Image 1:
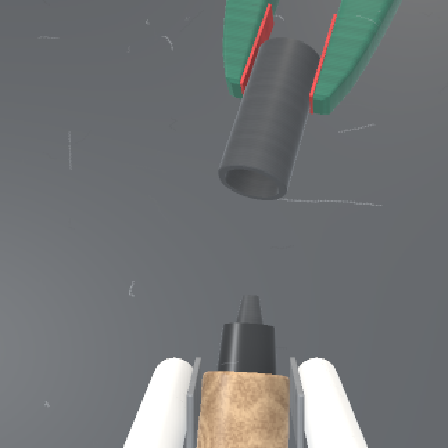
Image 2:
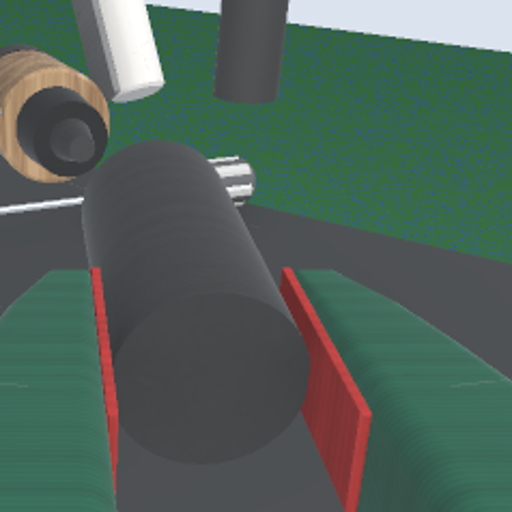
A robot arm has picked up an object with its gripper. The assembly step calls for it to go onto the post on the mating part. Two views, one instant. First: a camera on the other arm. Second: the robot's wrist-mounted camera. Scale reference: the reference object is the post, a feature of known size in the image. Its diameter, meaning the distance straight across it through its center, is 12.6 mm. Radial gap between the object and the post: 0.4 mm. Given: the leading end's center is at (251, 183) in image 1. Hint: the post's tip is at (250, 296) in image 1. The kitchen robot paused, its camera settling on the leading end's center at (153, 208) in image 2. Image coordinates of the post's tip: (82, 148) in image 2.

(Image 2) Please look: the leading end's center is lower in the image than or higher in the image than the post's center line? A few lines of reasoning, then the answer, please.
Leading end at (153, 208), post at (82, 148)
Gap along the axis ≈ 26.7 mm
Pushed straight on, it lands at (92, 158)
Its miss has a component of 10.4 px toward the bottom of the picture
Scale that way ≈ 6.93 px/mm
Offset = 10.4 / 6.93 = 1.5 mm
=> lower

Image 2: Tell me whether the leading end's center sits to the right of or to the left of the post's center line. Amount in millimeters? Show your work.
Leading end at (153, 208), post at (82, 148)
Gap along the axis ≈ 26.7 mm
Pushed straight on, it lands at (92, 158)
Its miss has a component of 10.0 px right
Scale that way ≈ 6.79 px/mm
Offset = 10.0 / 6.79 = 1.5 mm
=> 1.5 mm right

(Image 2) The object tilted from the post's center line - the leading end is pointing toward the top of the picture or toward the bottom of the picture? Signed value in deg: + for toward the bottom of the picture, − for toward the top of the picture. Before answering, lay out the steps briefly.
Leading end at (153, 208)
30 mm back along its center line: (194, 333)
If it were straight, that would be at (259, 295)
The difference has a component of 35.7 px toward the bottom of the picture
At about 10.06 px/mm, that's 35.7 / 10.06 = 3.5 mm
Its back end leans asin(3.5 / 30) = 7° that way, so its leading end points toward the top of the picture
=> -7
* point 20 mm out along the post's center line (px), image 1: (255, 209)
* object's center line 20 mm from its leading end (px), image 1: (272, 115)
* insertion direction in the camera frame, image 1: [-0.06, 0.91, -0.40]
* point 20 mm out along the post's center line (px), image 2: (124, 183)
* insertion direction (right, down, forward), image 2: [-0.23, -0.34, 0.91]
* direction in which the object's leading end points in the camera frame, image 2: [-0.03, -0.46, 0.89]
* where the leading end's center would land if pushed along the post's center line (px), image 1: (245, 297)

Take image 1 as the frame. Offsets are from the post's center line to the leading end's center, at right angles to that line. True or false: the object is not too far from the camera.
False

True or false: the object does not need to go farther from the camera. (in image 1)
True

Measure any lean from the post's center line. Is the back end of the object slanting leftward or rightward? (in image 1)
It slants rightward.

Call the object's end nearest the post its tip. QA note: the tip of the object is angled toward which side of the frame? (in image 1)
Left
